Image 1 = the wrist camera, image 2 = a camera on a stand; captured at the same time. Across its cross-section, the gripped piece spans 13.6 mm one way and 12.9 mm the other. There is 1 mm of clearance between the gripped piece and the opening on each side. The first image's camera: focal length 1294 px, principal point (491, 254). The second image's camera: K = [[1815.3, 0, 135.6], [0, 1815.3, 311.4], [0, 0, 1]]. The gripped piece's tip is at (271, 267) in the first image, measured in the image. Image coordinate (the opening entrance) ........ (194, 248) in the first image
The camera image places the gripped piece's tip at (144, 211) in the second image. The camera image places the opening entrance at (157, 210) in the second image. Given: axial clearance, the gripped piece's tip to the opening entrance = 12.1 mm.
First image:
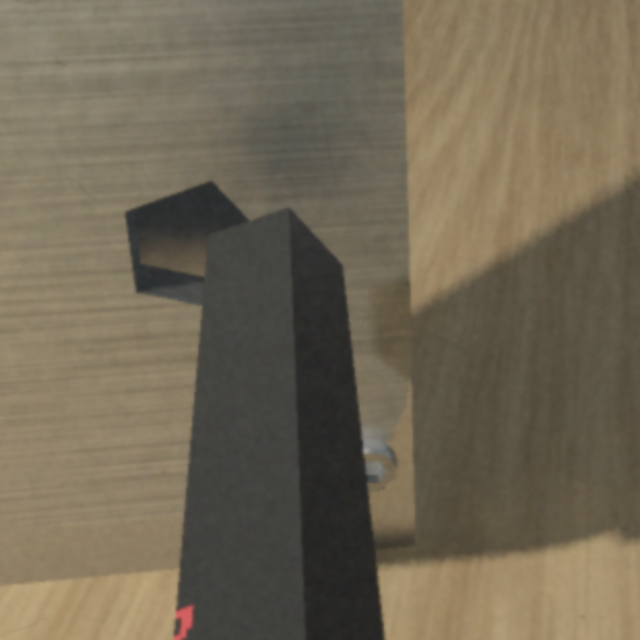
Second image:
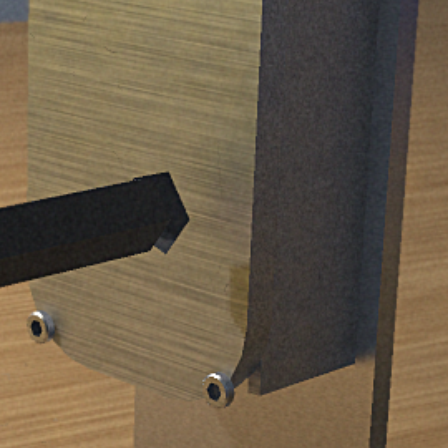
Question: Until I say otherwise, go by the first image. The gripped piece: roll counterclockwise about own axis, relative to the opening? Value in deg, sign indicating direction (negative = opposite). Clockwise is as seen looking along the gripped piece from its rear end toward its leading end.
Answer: 0
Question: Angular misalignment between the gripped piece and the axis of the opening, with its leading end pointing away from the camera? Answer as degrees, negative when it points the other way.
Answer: 0
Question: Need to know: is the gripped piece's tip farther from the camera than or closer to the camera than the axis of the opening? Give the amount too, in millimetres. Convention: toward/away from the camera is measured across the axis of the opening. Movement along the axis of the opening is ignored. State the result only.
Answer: closer, 4.5 mm
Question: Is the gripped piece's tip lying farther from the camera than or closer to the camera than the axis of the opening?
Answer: closer
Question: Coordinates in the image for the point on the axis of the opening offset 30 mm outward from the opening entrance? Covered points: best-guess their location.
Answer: (177, 402)
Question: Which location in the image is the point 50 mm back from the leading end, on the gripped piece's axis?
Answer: (274, 618)
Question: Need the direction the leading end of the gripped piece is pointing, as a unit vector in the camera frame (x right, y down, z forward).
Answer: [-0.15, -0.46, 0.88]
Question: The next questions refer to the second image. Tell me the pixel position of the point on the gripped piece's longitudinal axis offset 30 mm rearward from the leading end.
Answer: (17, 239)
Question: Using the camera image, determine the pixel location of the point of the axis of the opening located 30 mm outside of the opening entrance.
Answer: (37, 237)
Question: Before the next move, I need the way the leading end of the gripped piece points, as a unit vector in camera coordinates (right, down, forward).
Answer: [0.71, -0.19, 0.68]
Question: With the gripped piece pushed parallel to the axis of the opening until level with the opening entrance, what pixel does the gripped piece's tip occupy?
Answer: (190, 201)
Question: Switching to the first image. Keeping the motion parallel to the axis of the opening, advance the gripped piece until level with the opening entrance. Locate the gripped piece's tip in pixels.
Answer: (270, 215)
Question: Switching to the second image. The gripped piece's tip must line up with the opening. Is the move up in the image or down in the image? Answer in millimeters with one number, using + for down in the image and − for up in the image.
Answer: 0.3
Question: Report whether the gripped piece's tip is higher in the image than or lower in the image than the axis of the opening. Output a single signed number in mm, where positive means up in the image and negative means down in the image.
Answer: 0.3
